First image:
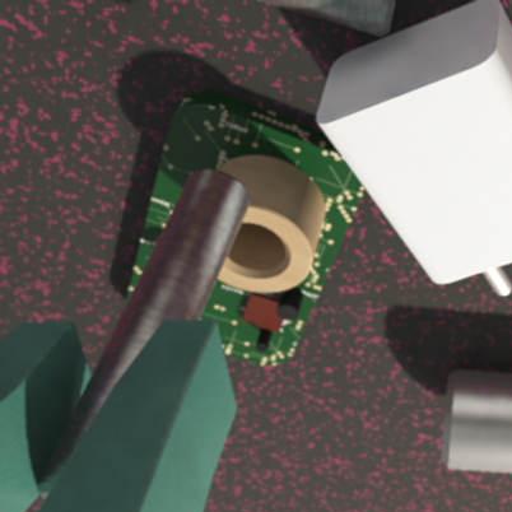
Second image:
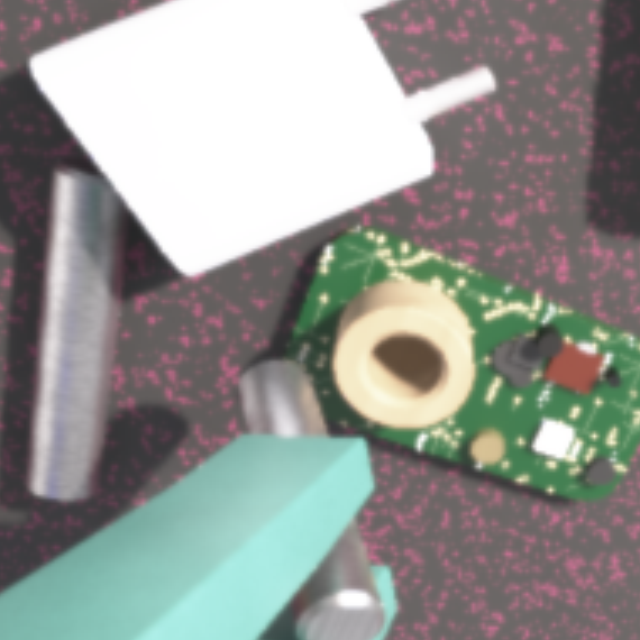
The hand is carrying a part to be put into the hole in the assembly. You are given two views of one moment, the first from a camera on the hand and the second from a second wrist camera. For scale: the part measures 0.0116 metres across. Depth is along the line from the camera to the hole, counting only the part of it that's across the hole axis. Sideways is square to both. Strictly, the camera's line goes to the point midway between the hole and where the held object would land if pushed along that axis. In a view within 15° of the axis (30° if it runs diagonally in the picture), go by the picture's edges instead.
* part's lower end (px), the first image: (221, 186)
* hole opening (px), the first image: (251, 251)
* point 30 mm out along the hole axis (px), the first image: (217, 355)
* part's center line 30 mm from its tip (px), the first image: (161, 316)
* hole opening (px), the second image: (404, 370)
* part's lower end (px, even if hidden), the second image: (274, 385)
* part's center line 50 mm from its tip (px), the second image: (324, 560)
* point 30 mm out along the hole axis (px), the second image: (402, 438)
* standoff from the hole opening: 6.2 mm
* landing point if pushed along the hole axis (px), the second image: (278, 372)
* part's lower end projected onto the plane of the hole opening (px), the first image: (229, 166)

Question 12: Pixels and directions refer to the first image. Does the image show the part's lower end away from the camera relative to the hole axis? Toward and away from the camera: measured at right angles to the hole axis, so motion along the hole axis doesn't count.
no

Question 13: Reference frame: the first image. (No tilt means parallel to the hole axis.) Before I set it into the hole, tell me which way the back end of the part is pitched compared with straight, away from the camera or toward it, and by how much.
Away from the camera by 15°

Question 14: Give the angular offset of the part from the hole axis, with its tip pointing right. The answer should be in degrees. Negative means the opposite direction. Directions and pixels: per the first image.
3

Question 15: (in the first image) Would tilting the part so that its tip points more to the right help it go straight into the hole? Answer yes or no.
no

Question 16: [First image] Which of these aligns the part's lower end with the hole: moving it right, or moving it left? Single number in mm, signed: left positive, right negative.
-9.2
